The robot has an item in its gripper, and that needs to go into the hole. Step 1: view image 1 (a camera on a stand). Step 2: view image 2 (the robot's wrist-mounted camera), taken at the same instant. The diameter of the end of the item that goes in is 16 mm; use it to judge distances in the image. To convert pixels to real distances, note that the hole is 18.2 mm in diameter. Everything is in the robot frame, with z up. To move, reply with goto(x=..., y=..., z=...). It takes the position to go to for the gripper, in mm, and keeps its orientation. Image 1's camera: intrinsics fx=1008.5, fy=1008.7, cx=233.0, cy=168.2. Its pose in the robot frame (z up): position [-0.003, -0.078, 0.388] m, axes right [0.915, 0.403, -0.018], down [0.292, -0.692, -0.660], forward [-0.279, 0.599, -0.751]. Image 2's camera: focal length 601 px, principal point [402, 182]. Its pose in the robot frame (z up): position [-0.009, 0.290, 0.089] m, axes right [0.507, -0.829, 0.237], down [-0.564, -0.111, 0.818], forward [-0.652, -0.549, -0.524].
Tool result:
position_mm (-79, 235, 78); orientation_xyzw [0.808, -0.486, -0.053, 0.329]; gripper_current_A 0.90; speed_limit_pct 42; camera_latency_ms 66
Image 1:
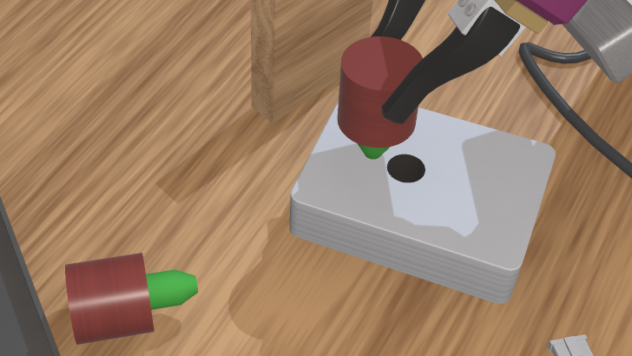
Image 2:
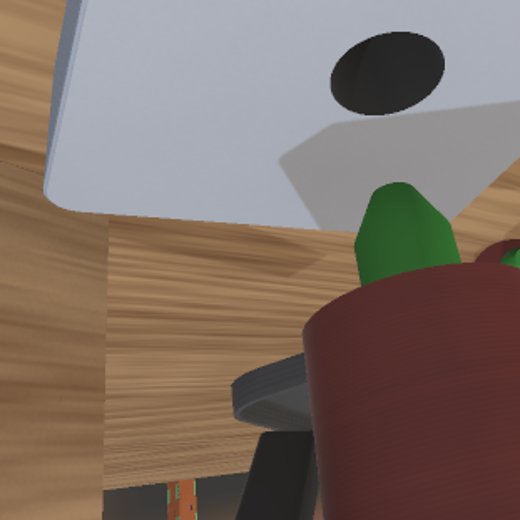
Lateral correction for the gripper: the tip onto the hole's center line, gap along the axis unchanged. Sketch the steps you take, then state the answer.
Now at (-79, 235, 78)
Move by (15, 7, 0)
x: -79 + 15 = -64
y: 235 + 7 = 242
z: 78 + 0 = 78
Final answer: goto(x=-64, y=242, z=78)

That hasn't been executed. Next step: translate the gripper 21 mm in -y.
goto(x=-79, y=214, z=78)
